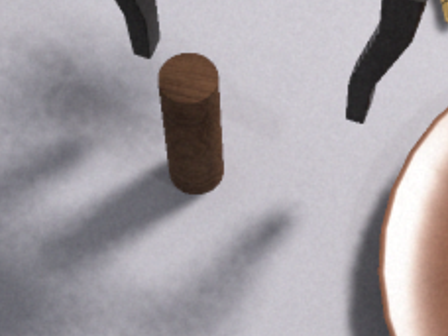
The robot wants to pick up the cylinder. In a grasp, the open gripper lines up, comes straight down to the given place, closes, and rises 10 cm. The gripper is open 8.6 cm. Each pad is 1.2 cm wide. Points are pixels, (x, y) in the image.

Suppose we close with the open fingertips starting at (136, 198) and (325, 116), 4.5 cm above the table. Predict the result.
The fingers miss it, and close on air.
